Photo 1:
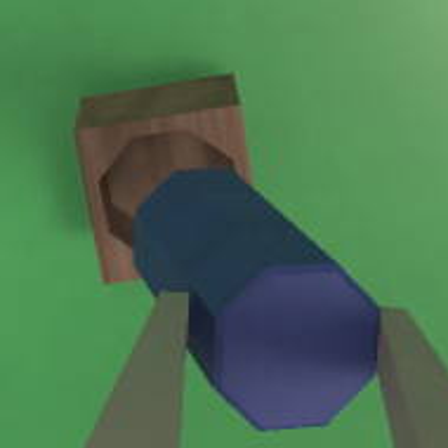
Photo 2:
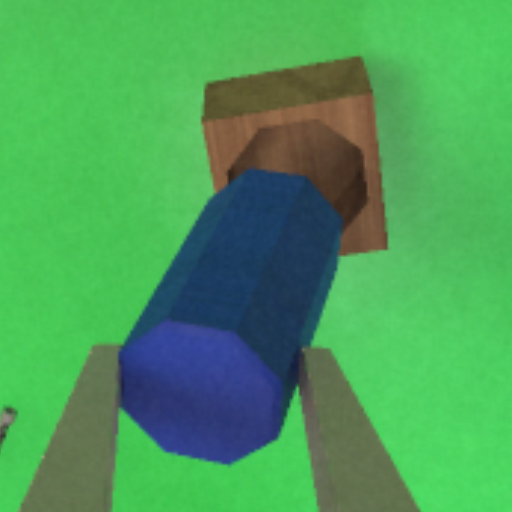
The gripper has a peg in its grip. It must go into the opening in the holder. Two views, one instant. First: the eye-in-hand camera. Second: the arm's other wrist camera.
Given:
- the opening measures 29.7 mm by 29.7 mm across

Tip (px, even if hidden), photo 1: (199, 232)
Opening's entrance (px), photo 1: (170, 196)
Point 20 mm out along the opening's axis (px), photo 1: (171, 231)
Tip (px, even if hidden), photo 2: (274, 230)
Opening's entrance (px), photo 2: (297, 187)
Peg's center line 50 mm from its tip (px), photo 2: (208, 373)
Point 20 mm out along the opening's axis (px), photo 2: (301, 227)
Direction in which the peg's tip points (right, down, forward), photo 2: [0.29, -0.57, 0.77]
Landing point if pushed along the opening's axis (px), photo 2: (272, 188)
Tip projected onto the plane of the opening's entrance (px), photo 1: (195, 195)

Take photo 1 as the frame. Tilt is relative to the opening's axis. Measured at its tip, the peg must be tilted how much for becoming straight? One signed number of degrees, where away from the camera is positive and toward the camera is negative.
-3°

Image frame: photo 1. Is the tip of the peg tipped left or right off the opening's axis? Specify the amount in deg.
Left, 14°

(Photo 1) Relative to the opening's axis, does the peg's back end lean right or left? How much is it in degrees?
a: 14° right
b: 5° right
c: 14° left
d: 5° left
a

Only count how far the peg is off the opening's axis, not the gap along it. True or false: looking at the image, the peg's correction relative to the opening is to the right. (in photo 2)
True

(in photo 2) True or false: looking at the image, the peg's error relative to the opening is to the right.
False
